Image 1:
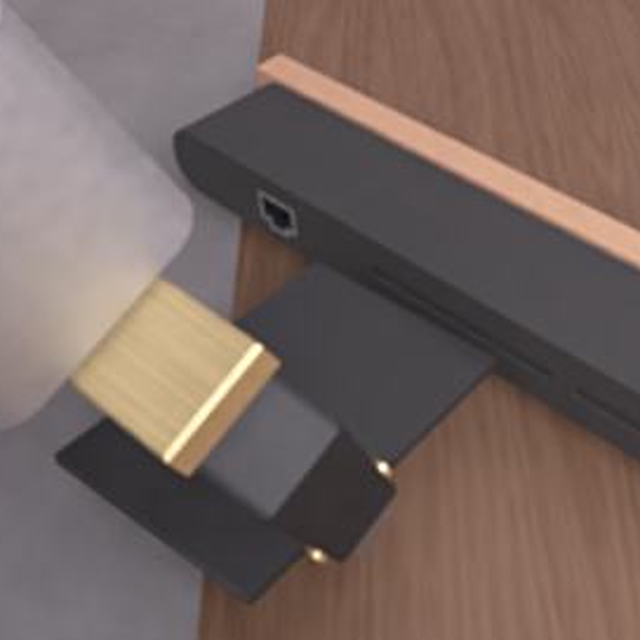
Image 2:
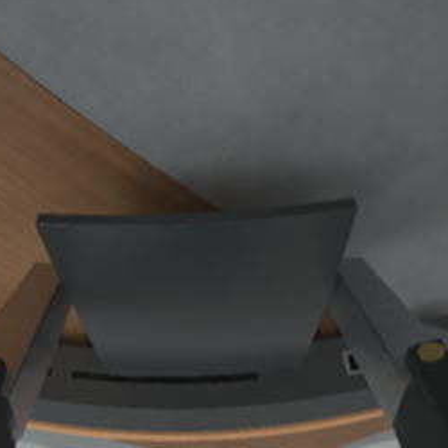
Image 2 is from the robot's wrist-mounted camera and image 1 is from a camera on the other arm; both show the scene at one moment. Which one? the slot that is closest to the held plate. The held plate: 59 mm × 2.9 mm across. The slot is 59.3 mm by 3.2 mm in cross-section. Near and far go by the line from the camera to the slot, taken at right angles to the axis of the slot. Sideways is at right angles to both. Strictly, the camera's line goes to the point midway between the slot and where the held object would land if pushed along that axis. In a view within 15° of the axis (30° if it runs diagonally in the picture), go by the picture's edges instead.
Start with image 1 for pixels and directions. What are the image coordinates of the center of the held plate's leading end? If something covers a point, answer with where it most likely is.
(403, 311)
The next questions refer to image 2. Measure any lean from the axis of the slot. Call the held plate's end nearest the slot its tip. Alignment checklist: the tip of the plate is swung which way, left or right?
right
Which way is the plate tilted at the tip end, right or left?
Right
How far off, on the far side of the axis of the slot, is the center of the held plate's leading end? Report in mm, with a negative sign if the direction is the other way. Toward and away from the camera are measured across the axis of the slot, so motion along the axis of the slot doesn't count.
0.7
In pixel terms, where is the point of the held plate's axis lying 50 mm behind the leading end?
(201, 300)
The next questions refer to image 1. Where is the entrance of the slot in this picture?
(456, 320)
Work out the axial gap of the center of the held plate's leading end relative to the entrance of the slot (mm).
6.1 mm
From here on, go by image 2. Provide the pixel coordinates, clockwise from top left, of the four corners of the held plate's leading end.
(110, 367), (299, 358), (300, 366), (110, 375)
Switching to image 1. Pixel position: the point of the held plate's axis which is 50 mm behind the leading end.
(257, 434)
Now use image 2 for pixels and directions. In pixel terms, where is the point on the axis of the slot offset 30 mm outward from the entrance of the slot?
(162, 343)
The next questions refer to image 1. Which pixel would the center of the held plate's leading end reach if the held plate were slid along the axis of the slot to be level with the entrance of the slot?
(420, 299)
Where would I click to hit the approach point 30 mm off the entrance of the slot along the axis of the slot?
(371, 388)
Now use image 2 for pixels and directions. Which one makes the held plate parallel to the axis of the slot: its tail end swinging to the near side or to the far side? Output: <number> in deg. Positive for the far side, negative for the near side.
1
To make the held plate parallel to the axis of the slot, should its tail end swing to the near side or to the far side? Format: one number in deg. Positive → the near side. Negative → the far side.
-1
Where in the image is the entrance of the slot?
(165, 378)
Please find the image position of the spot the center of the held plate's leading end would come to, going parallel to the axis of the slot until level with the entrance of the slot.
(204, 377)
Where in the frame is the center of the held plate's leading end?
(205, 371)
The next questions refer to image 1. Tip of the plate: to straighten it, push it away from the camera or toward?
Toward
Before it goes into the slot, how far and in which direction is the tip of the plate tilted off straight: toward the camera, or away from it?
3° away from the camera
